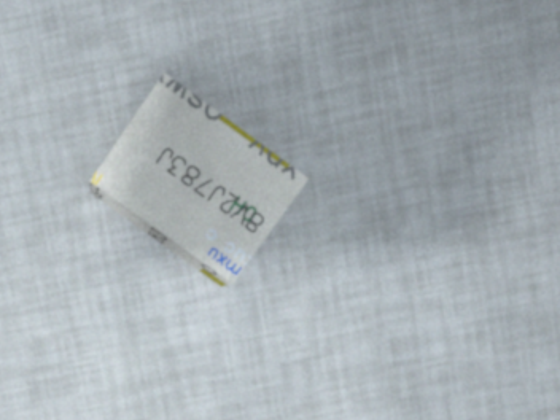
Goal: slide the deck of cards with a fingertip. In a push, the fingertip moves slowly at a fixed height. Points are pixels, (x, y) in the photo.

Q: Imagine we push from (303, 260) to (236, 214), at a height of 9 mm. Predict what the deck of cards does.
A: It slides along with almost no turn.
